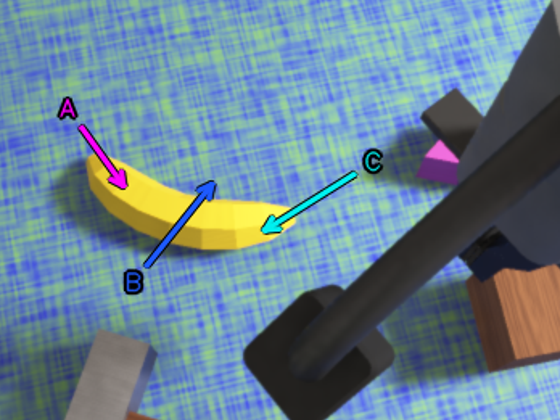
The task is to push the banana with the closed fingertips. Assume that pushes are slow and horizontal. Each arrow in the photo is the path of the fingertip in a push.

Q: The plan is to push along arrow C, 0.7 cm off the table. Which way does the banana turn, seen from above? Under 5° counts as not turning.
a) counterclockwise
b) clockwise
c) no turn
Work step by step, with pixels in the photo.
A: The push goes from (354, 174) to (265, 230).
In the photo, it goes mostly left.
The center of mass is at (180, 210).
The push's line passes below the center of mass.
Pushing left, below the center of mass, turns it clockwise.
Answer: b
